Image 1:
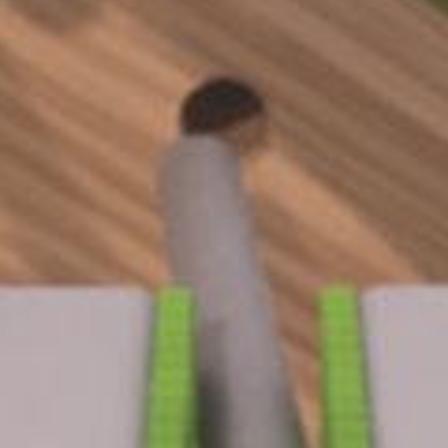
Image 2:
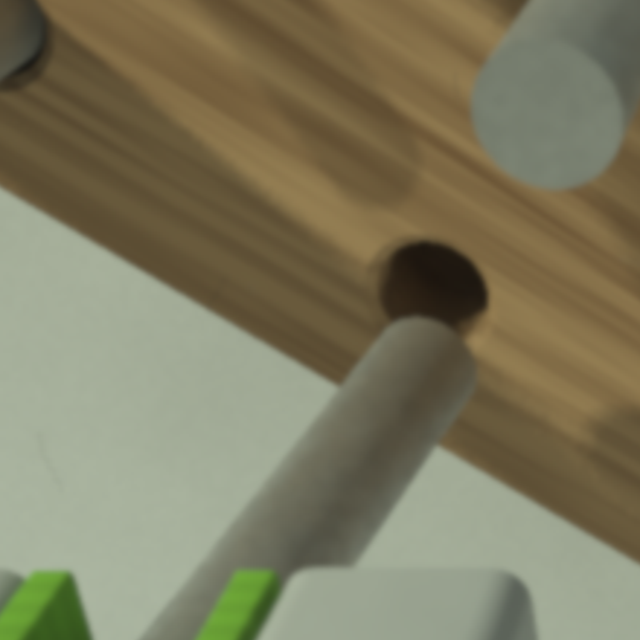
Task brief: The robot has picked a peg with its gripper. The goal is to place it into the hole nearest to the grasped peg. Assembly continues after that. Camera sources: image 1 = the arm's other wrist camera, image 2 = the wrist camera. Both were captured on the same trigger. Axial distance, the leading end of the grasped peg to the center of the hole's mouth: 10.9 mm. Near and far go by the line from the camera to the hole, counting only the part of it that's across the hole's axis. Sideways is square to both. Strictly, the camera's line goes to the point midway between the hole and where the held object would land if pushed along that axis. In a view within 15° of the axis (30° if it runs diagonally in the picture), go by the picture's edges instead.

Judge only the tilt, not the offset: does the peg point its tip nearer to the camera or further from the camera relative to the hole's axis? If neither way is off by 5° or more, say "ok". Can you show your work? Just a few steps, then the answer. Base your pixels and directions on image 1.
Tip at (196, 174)
30 mm back along its center line: (231, 344)
If it were straight, that would be at (187, 360)
The difference has a component of 16.3 px nearer to the camera
At about 12.15 px/mm, that's 16.3 / 12.15 = 1.3 mm
Its back end leans asin(1.3 / 30) = 2° that way, so its tip points further from the camera
So: ok
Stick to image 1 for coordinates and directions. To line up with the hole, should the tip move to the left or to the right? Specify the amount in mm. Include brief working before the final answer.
Tip at (196, 174), hole at (223, 124)
Gap along the axis ≈ 10.9 mm
Pushed straight in, it lands at (199, 120)
Its miss has a component of 23.7 px to the left
Scale that way ≈ 11.35 px/mm
Offset = 23.7 / 11.35 = 2.1 mm
So: right, 2.1 mm
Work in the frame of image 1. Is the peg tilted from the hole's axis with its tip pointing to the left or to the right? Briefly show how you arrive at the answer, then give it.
Tip at (196, 174)
30 mm back along its center line: (231, 344)
If it were straight, that would be at (187, 360)
The difference has a component of 43.5 px to the right
At about 14.2 px/mm, that's 43.5 / 14.2 = 3.1 mm
Its back end leans asin(3.1 / 30) = 6° that way, so its tip points to the left
So: left
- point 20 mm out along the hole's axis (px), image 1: (220, 229)
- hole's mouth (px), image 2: (430, 298)
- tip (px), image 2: (426, 364)
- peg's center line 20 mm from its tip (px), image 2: (320, 510)
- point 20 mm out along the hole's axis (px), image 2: (361, 415)
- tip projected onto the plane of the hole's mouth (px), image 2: (460, 304)
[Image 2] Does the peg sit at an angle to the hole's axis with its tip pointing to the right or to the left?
right
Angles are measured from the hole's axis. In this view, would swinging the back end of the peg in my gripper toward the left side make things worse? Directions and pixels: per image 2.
Yes
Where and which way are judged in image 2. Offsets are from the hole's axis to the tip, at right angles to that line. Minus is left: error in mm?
2.0 mm
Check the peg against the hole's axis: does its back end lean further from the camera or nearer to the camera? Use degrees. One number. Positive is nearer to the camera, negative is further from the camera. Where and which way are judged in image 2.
-5
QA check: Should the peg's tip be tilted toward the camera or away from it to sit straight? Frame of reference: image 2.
The tip should be tilted 5° away from the camera.
